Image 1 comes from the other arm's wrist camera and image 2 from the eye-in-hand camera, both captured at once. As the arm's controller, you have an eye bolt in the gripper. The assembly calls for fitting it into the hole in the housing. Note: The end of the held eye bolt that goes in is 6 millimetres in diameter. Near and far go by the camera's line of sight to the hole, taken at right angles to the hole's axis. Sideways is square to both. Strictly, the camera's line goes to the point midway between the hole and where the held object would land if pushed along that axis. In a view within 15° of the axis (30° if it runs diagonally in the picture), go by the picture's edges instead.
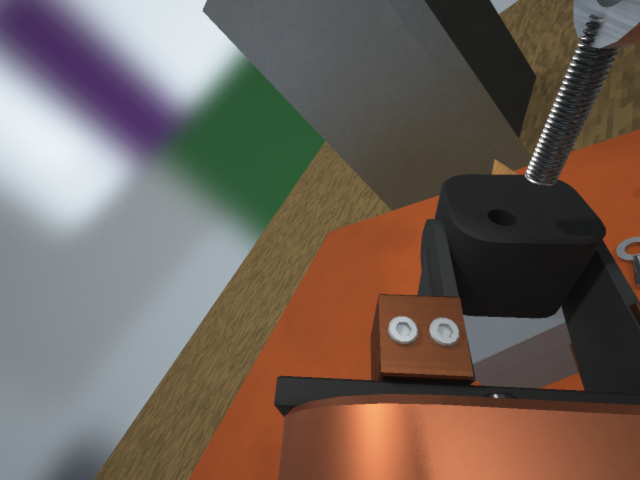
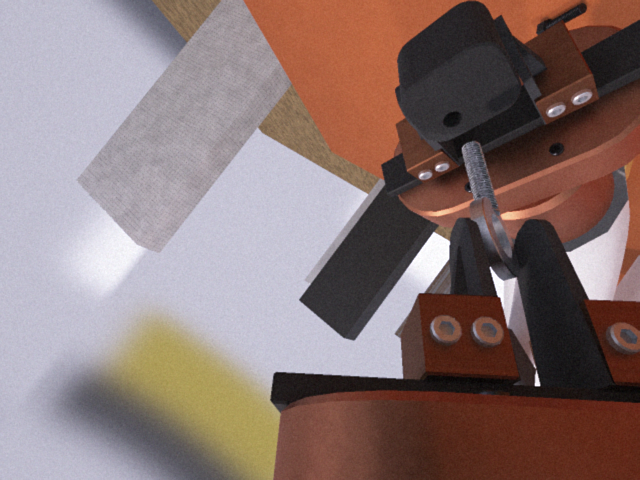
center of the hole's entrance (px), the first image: (502, 217)
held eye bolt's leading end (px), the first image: (540, 178)
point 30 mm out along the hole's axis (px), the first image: (552, 83)
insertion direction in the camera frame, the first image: [0.03, 0.76, 0.65]
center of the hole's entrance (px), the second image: (452, 119)
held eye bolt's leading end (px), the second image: (471, 147)
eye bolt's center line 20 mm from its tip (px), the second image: (483, 193)
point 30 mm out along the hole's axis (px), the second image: (466, 184)
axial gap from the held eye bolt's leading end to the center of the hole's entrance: 13 mm
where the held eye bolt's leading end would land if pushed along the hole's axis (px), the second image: (464, 122)
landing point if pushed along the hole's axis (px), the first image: (519, 227)

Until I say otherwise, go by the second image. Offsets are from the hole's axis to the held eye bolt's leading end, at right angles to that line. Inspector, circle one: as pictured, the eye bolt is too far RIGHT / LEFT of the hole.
Right

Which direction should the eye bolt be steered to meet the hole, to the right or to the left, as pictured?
It should be steered to the left.

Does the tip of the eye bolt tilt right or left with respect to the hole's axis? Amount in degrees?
1 degree left

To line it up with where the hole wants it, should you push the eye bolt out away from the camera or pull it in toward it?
Pull in

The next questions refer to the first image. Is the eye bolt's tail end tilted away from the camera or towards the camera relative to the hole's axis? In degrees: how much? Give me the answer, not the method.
0 degrees

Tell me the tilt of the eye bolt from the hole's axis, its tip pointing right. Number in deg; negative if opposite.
-1
